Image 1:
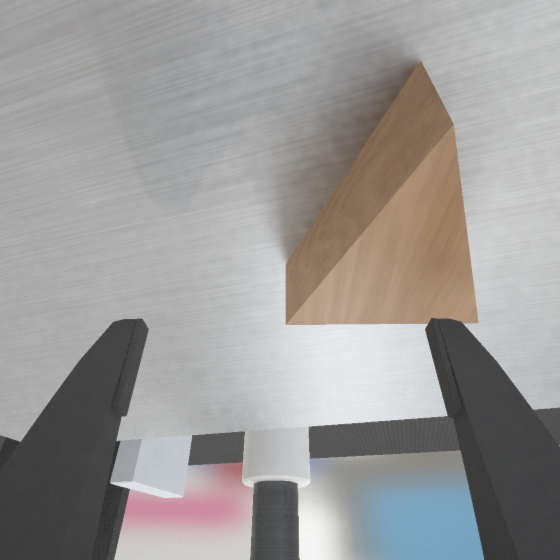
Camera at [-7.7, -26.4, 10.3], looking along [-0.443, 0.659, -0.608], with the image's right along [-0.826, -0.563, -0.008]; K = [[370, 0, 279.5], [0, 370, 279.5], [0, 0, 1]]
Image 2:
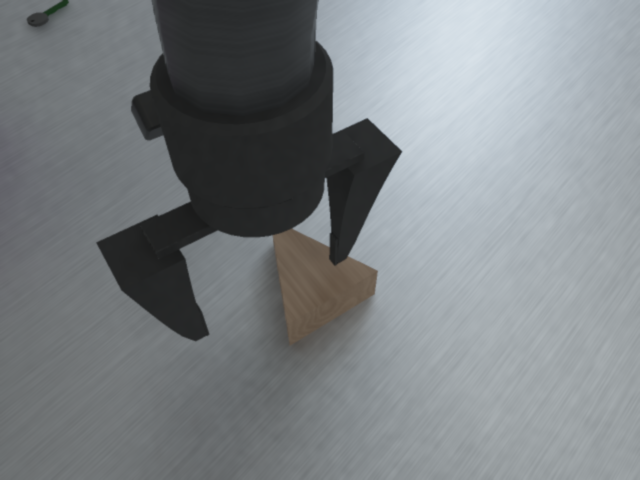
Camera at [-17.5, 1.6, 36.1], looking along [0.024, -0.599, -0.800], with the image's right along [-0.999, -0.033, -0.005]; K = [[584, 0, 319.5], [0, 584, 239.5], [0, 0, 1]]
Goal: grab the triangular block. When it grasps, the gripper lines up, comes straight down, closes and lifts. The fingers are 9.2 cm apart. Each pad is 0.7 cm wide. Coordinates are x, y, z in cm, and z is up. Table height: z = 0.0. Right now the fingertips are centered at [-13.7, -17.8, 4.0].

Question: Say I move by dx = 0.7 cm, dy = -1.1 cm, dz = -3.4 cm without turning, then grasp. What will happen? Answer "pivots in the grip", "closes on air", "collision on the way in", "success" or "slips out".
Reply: collision on the way in
